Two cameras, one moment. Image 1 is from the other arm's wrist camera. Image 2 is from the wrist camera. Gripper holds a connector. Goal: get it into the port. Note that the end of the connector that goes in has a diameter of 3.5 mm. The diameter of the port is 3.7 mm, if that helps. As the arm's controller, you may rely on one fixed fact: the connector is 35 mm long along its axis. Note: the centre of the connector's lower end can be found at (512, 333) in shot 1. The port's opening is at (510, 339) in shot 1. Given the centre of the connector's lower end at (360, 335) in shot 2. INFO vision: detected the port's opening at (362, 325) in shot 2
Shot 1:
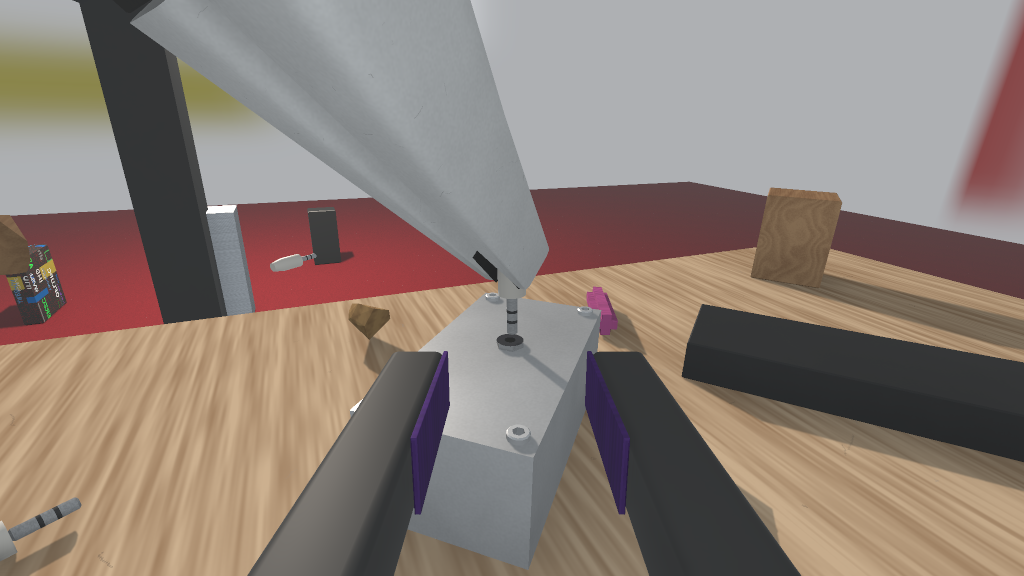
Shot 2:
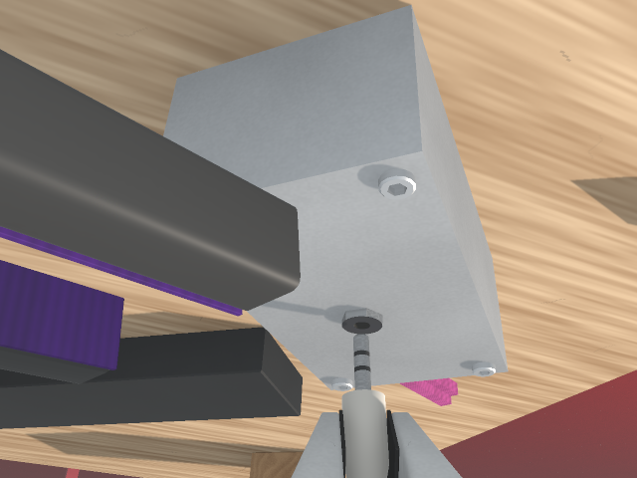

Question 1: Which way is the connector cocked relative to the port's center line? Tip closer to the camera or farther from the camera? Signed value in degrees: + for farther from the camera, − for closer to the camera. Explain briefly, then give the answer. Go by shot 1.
If it were straight, the connector would be seen about 64° from end-on
It's seen about 65° from end-on
Its back end leans 65 - 64 = 1° farther from the camera, so its tip points closer to the camera
=> -1
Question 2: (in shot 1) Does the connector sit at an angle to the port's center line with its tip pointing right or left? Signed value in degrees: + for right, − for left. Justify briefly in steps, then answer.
Tip at (512, 333)
10 mm back along its center line: (512, 305)
If it were straight, that would be at (512, 305)
The difference has a component of 0.8 px left
At about 3.06 px/mm, that's 0.8 / 3.06 = 0.3 mm
Its back end leans asin(0.3 / 10) = 2° that way, so its tip points right
=> +2
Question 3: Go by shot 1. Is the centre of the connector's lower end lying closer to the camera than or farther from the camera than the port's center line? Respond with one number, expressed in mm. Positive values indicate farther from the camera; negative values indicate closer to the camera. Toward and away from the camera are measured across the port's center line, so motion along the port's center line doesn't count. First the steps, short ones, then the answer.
Shot 1: tip at (512, 333), port at (510, 339)
Shot 2: tip at (360, 335), port at (362, 325)
Let g be the gap along the axis, d the offset away from shot 1's camera, and s the offset to the right in shot 1
s ≈ 0.7 mm
In shot 1 it looks 2.1 mm out along the axis: 0.89 g + 0.45 d = 2.1
In shot 2 it looks -0.3 mm across the axis (right is positive): 0.61 d - 0.79 s = -0.3
Solving: g = 2.1 mm, d = 0.4 mm
=> +0.4
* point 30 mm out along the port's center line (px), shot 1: (511, 253)
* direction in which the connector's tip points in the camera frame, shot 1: [0.01, 0.94, 0.33]
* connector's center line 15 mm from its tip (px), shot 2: (363, 401)
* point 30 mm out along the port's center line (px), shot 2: (362, 464)
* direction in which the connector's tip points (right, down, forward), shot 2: [0.00, -0.83, 0.55]
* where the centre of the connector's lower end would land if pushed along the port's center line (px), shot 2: (360, 326)
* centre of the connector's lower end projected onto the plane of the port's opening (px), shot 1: (512, 339)
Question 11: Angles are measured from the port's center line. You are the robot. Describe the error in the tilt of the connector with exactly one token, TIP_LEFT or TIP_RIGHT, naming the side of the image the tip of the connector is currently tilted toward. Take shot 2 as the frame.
TIP_LEFT
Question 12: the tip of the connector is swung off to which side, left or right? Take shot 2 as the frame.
left
